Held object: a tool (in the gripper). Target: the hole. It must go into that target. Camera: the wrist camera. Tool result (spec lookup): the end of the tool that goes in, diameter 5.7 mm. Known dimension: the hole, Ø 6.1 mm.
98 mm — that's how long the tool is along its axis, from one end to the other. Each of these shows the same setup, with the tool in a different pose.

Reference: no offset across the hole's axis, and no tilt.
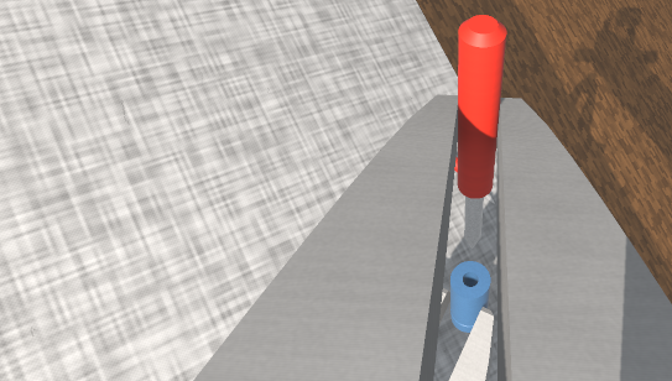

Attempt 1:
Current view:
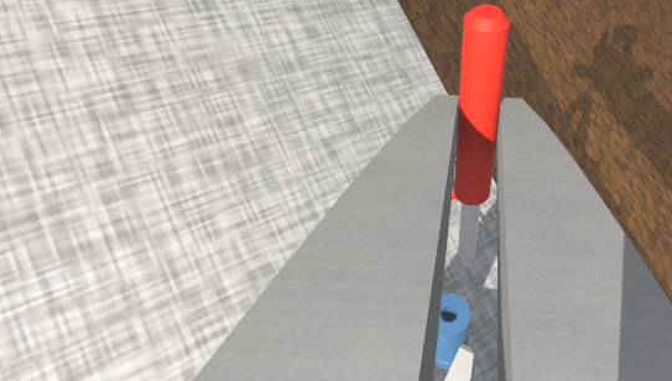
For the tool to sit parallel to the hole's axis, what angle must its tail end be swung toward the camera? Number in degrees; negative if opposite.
5.6
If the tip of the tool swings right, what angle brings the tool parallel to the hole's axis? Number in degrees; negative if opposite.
1.5
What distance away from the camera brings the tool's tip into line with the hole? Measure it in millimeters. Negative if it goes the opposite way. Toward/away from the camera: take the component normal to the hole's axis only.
-7
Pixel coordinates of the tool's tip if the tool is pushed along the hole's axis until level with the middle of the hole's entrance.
[463, 295]

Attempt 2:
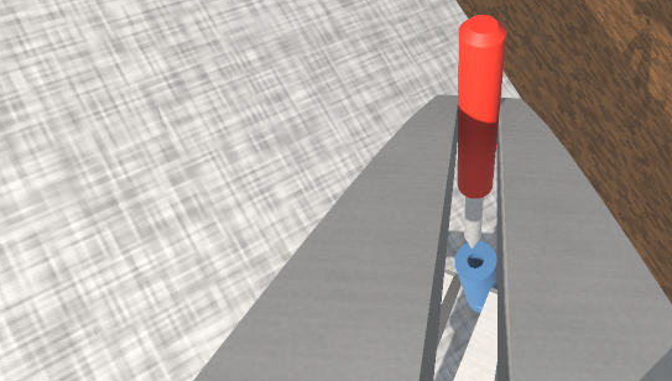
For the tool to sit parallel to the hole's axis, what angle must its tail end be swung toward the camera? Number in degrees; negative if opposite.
0.8
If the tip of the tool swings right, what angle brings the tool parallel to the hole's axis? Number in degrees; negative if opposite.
8.9
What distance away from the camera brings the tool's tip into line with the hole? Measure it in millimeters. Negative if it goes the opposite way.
0
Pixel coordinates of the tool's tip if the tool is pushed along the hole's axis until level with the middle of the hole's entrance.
[475, 260]

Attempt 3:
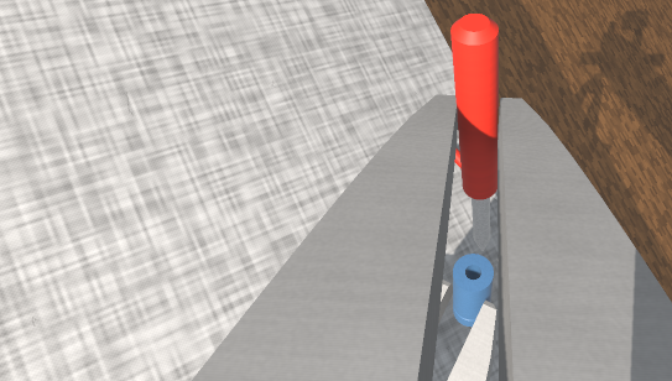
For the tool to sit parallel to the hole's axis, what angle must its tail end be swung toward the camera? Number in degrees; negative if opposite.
0.8
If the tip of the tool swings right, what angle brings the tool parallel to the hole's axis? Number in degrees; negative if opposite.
-3.3
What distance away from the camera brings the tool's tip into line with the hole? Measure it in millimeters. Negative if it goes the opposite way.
1
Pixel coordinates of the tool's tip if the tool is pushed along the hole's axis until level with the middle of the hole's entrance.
[480, 276]

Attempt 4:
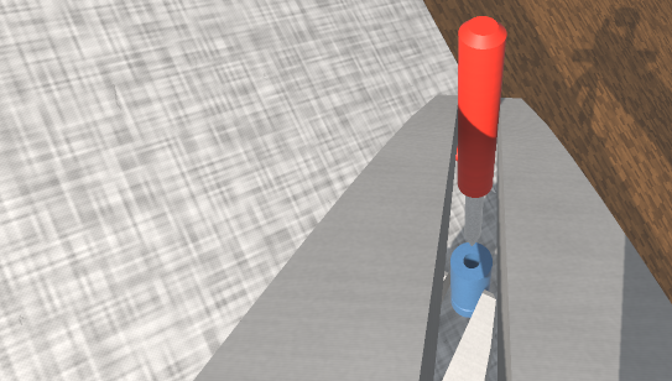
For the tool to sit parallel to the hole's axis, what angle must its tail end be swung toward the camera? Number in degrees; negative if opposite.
-0.4
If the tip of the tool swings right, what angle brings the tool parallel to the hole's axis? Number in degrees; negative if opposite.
0.0
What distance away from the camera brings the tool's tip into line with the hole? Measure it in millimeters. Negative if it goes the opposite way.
0
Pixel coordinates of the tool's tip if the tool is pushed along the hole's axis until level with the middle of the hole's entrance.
[471, 260]

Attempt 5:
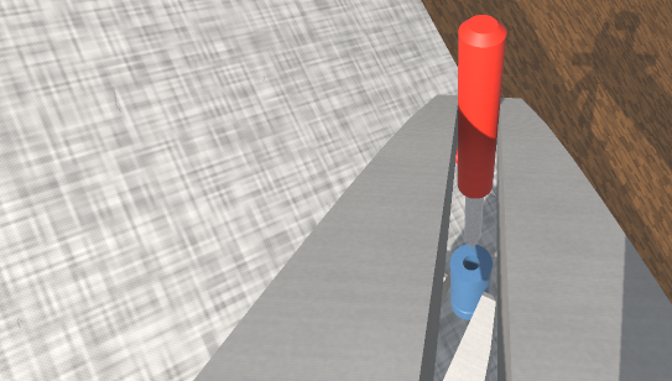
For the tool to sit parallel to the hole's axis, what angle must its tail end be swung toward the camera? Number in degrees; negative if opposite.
0.0
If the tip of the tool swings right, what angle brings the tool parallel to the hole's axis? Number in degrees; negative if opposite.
0.0
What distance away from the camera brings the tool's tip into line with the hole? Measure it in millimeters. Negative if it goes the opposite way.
0
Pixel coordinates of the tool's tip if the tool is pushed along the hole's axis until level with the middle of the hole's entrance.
[471, 262]

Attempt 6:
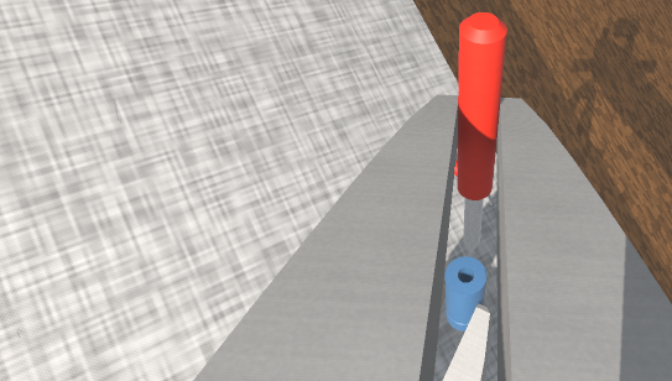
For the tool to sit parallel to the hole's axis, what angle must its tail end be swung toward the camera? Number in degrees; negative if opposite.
0.9
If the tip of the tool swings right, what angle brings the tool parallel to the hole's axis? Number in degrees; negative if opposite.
0.1
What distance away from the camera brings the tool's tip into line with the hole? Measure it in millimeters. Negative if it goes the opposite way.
0
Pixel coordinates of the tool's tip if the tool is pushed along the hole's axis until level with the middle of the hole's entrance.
[469, 276]

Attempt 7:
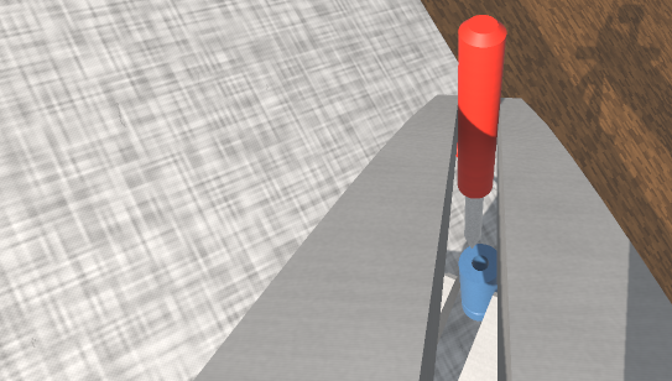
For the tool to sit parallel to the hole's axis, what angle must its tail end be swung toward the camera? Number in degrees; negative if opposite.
-0.1
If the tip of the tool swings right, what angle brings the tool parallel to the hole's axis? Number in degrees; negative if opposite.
2.4
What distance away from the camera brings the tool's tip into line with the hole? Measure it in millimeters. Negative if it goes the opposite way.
-2
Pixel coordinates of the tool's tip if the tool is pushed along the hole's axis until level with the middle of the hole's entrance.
[472, 258]
